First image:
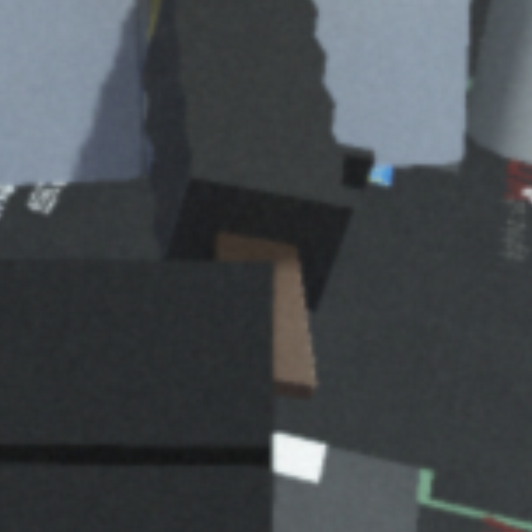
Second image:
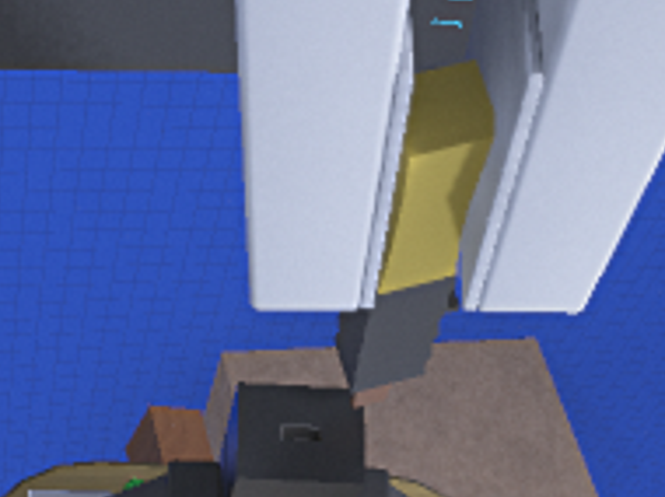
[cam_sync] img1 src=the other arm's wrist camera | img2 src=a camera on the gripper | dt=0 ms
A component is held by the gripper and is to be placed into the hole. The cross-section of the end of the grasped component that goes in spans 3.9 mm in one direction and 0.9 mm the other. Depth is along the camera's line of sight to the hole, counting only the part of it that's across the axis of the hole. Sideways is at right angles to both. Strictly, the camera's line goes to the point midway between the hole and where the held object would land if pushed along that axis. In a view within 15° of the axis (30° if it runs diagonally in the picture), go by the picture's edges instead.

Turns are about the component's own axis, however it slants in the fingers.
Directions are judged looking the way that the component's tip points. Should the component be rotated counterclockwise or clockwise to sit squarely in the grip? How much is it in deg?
16° clockwise

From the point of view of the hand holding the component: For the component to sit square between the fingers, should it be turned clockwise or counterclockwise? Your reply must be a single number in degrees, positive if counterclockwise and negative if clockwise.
-16

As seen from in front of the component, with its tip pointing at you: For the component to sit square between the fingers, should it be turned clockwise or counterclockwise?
counterclockwise

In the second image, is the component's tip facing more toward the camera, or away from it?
away
